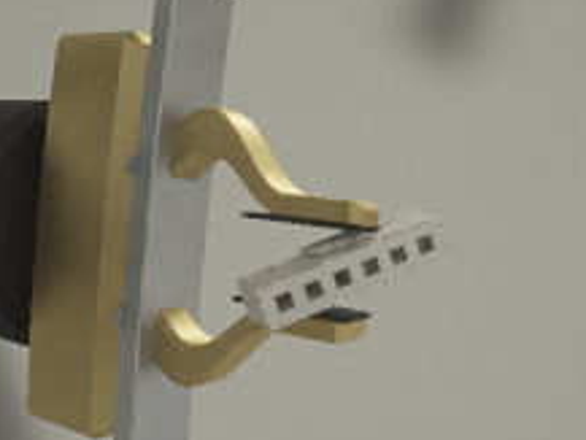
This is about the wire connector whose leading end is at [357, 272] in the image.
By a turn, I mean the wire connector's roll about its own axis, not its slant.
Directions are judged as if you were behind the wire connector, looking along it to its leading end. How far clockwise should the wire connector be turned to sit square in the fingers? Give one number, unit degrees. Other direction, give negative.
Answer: -26.0
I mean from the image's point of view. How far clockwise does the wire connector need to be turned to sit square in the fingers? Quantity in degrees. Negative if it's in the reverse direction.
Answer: 26.0
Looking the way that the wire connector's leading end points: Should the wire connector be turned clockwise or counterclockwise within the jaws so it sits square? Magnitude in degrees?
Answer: Counterclockwise, 26.0 degrees
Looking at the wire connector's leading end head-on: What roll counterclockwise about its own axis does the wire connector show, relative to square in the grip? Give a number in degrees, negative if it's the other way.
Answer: 26.0
